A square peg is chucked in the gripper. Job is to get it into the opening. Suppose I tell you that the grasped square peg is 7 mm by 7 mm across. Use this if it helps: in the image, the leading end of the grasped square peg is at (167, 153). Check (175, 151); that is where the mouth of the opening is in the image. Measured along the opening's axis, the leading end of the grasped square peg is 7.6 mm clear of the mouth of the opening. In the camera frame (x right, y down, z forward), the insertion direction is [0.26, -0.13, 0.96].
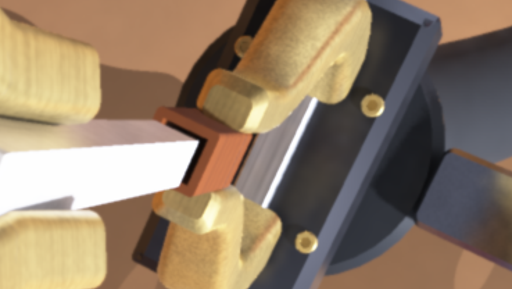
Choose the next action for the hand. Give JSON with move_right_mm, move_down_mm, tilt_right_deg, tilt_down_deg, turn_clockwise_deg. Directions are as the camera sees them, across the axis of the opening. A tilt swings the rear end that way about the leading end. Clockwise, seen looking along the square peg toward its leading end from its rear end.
{"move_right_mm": -0.6, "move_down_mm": 0.0, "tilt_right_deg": 0, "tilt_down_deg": 0, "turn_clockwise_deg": 0}
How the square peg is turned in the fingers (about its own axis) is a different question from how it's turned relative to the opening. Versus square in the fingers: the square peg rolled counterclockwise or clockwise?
Clockwise
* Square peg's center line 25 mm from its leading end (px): (118, 158)
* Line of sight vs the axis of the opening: 13.6°
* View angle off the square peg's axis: 13.9°
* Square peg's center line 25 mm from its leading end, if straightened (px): (117, 157)
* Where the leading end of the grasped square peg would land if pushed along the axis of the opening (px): (179, 152)
